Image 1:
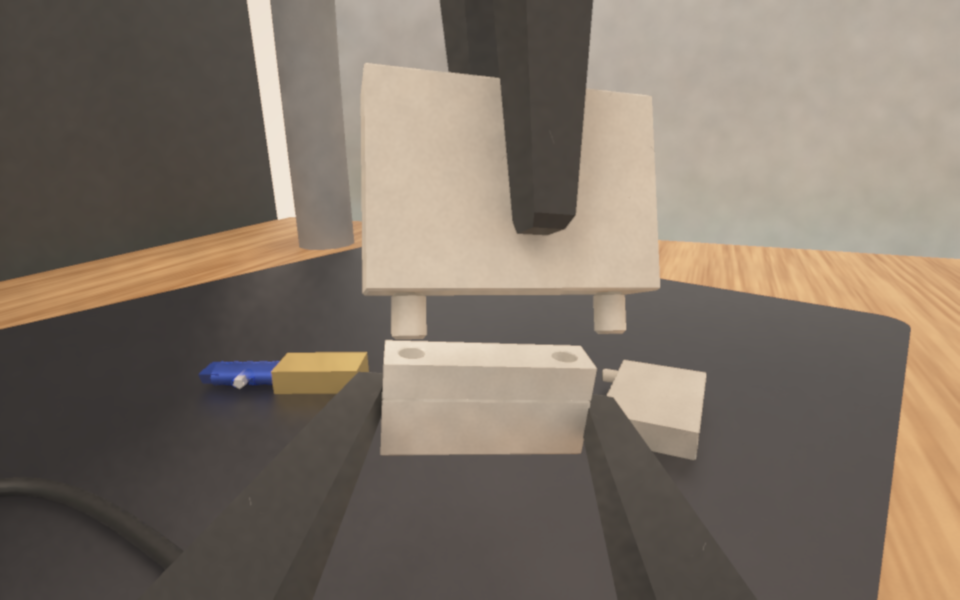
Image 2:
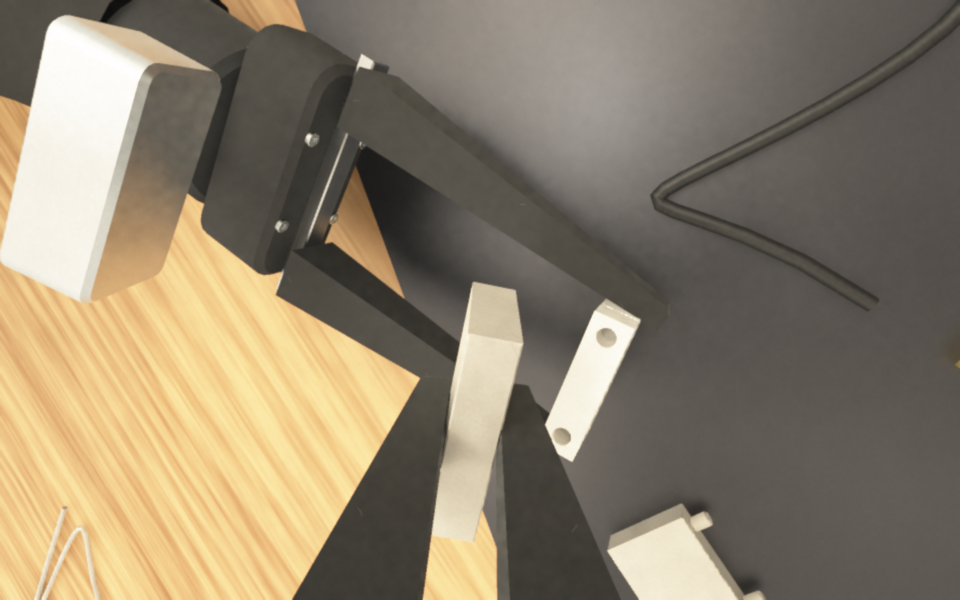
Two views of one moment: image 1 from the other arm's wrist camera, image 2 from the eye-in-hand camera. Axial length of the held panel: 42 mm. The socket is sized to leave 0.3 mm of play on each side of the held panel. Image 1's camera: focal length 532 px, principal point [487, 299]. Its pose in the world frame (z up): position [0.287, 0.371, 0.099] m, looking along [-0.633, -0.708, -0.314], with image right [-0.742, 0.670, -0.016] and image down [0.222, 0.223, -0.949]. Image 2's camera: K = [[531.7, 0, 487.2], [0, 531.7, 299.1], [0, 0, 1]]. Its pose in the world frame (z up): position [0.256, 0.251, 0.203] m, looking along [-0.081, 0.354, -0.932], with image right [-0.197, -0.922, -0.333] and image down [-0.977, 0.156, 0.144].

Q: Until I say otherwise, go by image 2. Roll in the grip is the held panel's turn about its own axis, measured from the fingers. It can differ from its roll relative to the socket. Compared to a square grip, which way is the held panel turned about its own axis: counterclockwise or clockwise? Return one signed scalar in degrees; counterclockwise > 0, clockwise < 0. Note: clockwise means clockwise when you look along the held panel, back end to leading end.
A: -6
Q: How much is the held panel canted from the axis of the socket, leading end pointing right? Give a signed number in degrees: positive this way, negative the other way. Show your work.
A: Leading end at [476, 359]
30 mm back along its center line: [472, 415]
If it were straight, that would be at [422, 401]
The difference has a component of 46.4 px right
At about 3.86 px/mm, that's 46.4 / 3.86 = 12.0 mm
Its back end leans asin(12.0 / 30) = 24° that way, so its leading end points left
=> -24
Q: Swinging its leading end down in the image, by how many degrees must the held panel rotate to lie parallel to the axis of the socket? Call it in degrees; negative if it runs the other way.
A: +5
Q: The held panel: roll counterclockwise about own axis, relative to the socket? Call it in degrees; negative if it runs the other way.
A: +7
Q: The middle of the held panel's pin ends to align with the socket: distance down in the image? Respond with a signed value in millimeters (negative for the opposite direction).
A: +11.6
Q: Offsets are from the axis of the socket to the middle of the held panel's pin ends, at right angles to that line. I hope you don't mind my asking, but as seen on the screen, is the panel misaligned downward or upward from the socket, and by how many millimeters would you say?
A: Upward, 11.6 mm
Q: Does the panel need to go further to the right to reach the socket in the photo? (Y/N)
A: Y
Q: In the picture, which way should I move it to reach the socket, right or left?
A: right
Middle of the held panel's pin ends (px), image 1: [515, 336]
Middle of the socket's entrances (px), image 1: [489, 354]
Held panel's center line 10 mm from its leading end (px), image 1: [513, 277]
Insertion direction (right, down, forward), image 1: [-0.10, 0.94, 0.34]
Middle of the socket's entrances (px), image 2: [582, 389]
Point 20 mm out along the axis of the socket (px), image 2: [564, 417]
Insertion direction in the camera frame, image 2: [0.41, -0.22, 0.89]
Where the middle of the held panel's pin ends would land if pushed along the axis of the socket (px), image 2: [500, 341]
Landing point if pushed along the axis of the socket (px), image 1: [504, 425]
